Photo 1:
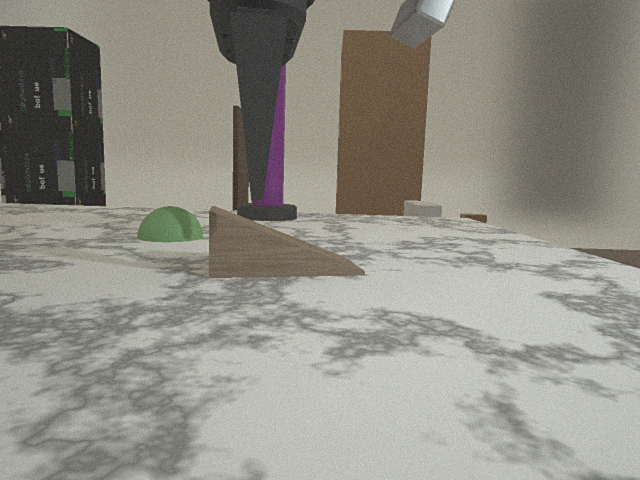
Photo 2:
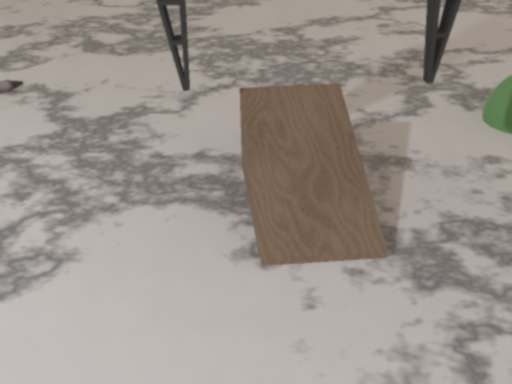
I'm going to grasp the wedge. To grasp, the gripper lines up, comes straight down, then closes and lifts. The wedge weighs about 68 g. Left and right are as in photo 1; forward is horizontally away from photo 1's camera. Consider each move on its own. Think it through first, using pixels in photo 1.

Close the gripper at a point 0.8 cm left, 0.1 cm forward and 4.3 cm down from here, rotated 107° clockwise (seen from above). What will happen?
Open fingertips: (172, 253) and (319, 261)
Their height above the table: 0.7 cm
Way in: a finger hits the wedge at (319, 251).
Answer: A finger hits the wedge on the way in.

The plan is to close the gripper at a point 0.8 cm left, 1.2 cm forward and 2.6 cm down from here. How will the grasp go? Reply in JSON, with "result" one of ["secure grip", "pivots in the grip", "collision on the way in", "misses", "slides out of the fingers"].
Open fingertips: (248, 223) and (246, 243)
Their height above the table: 2.4 cm
Way in: clear.
The fingers overlap it by 1.0 cm from their tips.
Width at the pads: 4.9 cm
Once gripped, the pads press on it head-on.
Weight: about 68 g
Center of mass: (264, 248), 1.2 cm horizontally from the middle of where it's gripped
The pads can hold that.
Answer: {"result": "secure grip"}
